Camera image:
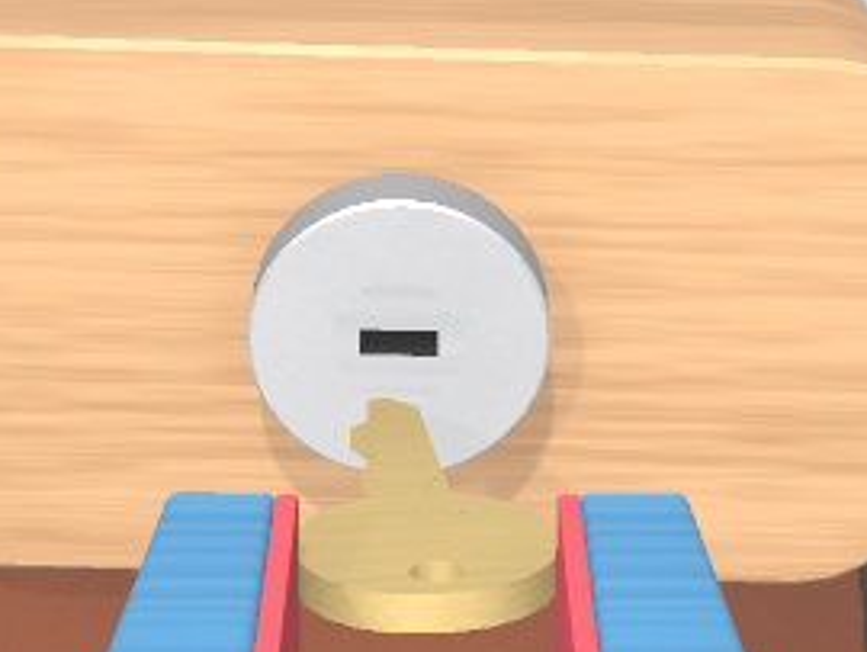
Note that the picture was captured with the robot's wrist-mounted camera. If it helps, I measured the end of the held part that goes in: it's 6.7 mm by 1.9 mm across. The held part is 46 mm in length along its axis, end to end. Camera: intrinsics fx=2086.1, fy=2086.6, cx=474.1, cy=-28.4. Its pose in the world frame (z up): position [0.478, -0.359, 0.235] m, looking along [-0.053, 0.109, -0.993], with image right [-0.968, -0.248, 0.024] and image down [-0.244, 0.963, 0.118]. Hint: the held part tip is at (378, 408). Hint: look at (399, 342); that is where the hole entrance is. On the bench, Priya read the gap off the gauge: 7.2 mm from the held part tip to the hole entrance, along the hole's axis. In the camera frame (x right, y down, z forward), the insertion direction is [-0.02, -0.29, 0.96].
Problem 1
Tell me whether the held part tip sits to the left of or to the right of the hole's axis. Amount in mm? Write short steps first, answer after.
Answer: Tip at (378, 408), hole at (399, 342)
Gap along the axis ≈ 7.2 mm
Pushed straight in, it lands at (380, 371)
Its miss has a component of 17.8 px to the left
Scale that way ≈ 10.47 px/mm
Offset = 17.8 / 10.47 = 1.7 mm
=> 1.7 mm left
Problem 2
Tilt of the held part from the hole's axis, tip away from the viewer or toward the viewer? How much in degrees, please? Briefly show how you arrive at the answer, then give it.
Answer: Tip at (378, 408)
30 mm back along its center line: (417, 528)
If it were straight, that would be at (368, 595)
The difference has a component of 63.3 px toward the viewer
At about 11.14 px/mm, that's 63.3 / 11.14 = 5.7 mm
Its rear end leans asin(5.7 / 30) = 11° that way, so its tip points away from the viewer
=> 11° away
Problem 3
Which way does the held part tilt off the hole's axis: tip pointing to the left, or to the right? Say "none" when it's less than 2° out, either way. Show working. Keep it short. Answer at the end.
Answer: Tip at (378, 408)
30 mm back along its center line: (417, 528)
If it were straight, that would be at (368, 595)
The difference has a component of 45.9 px to the right
At about 12.74 px/mm, that's 45.9 / 12.74 = 3.6 mm
Its rear end leans asin(3.6 / 30) = 7° that way, so its tip points to the left
=> left
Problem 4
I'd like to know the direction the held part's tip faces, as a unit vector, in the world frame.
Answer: [0.12, 0.04, -0.99]
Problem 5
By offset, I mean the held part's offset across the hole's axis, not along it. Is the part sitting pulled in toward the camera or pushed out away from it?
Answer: Pushed out away from the camera, 3.1 mm.
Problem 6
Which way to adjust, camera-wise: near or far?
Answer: Near.
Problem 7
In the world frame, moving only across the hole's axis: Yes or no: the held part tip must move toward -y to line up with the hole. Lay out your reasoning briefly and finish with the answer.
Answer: Move to the right ≈ 1.7 mm, along [-0.98, -0.20, 0.00]
Move away from the viewer ≈ -3.1 mm, along [-0.20, 0.96, -0.18]
y: 1.7 × -0.2 + -3.1 × 0.96 = -3.3 mm
=> yes
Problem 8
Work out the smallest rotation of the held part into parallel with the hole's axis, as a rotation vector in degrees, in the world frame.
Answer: [-12, 4, -1]
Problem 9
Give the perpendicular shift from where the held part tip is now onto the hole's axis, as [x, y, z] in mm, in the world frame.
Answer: [-1.0, -3.4, 0.5]
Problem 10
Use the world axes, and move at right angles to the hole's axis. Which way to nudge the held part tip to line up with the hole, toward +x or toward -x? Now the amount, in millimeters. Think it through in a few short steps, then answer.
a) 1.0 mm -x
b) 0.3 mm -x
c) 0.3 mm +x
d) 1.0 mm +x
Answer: Move to the right ≈ 1.7 mm, along [-0.98, -0.20, 0.00]
Move away from the viewer ≈ -3.1 mm, along [-0.20, 0.96, -0.18]
x: 1.7 × -0.98 + -3.1 × -0.2 = -1.0 mm
=> a
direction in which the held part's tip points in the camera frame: [-0.15, -0.11, 0.98]
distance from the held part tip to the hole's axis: 3.6 mm
